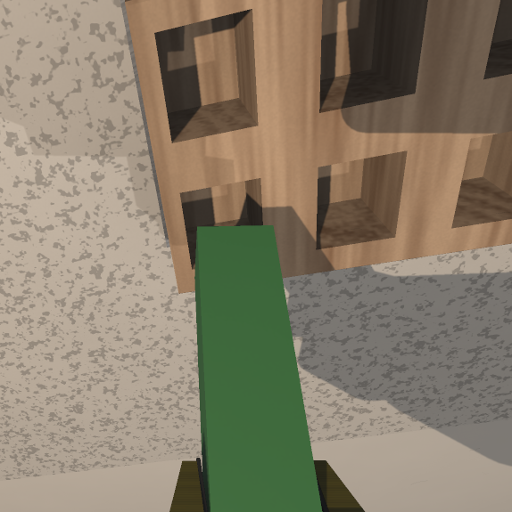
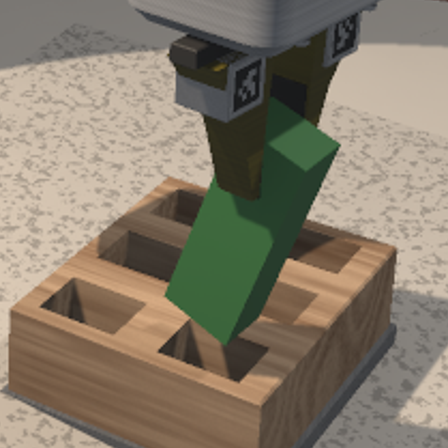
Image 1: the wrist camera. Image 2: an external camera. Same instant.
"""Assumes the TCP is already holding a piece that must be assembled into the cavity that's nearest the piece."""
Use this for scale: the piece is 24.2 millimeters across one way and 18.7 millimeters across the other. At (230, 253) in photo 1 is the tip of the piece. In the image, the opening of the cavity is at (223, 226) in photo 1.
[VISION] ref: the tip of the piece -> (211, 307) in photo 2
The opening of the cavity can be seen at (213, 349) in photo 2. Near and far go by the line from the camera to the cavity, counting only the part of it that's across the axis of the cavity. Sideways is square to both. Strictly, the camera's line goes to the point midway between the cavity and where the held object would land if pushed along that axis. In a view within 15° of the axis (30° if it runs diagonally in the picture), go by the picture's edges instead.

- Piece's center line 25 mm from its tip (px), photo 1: (238, 336)
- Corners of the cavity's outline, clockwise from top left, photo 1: (179, 192), (260, 177), (264, 258), (191, 269)
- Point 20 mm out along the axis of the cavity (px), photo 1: (236, 265)
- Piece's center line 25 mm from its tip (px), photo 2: (235, 253)
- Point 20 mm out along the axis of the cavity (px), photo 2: (216, 295)
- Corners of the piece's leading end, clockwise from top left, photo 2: (163, 296), (198, 269), (258, 317), (225, 346)
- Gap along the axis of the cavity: 15.6 mm
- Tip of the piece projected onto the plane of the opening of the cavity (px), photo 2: (208, 349)
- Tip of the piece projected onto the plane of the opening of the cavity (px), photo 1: (221, 223)
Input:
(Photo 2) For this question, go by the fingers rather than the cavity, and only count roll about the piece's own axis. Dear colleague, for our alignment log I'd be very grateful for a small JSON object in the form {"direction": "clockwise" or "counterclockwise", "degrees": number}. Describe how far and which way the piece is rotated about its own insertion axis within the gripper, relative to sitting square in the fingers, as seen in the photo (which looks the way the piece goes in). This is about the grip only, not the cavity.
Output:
{"direction": "counterclockwise", "degrees": 3}
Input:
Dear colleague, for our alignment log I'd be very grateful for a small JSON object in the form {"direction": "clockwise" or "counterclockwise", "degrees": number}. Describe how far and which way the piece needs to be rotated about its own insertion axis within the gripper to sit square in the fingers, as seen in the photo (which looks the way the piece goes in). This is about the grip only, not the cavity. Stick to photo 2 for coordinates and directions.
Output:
{"direction": "clockwise", "degrees": 3}
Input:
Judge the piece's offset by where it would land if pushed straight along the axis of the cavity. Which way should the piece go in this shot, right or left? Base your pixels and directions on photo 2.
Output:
It should go right.
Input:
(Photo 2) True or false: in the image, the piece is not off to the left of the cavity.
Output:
False
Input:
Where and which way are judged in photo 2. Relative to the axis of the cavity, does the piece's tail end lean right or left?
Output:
Right
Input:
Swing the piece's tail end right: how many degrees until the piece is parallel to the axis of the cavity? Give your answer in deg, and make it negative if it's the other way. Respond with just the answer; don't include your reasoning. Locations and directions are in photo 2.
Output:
-14
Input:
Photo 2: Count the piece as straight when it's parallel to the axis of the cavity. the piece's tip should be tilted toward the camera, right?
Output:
yes
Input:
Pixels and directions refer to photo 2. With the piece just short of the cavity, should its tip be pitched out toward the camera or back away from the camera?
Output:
Out toward the camera
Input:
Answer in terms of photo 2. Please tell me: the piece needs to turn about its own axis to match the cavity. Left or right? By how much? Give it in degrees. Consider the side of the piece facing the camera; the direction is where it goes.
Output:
7° right
